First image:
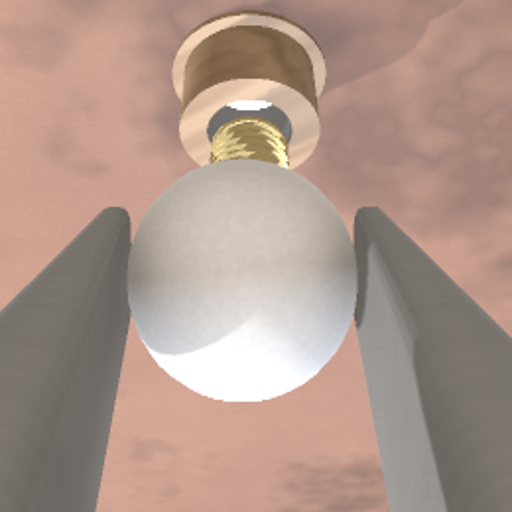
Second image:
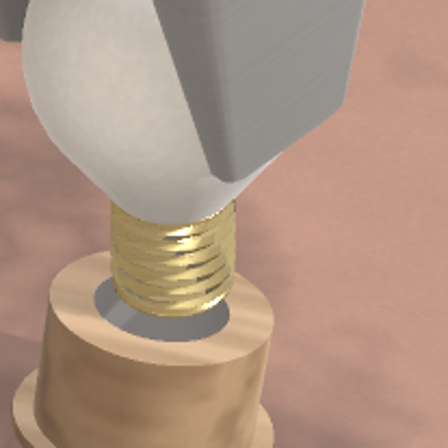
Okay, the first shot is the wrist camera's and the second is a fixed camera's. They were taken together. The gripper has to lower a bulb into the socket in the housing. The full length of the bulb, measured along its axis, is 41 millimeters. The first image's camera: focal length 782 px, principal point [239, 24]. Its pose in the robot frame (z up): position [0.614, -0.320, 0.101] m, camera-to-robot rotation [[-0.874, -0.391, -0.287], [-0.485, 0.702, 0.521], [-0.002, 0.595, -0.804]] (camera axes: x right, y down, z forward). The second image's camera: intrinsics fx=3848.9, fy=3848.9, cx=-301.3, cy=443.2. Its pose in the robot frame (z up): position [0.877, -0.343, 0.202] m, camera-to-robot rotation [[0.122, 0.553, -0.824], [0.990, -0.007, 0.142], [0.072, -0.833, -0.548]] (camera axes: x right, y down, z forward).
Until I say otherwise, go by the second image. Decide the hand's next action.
Swing the bulb's tail end 7 degrees to the right and 11 degrees further from the camera, pivoting on its leading end. Move the bulb 0.1 cm to the left and 0.1 cm nearer to the camera. Then push it straight in.
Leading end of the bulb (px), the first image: [250, 148]
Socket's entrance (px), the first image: [249, 131]
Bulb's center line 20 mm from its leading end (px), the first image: [244, 233]
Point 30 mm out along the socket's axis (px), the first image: [251, 304]
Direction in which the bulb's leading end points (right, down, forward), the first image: [0.05, -0.40, 0.92]
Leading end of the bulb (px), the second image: [172, 280]
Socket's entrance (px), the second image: [161, 305]
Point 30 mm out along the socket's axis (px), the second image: [207, 26]
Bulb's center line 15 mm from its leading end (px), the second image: [172, 158]
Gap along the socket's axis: 0.3 cm
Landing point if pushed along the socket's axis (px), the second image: [169, 302]
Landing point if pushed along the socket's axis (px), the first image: [250, 136]
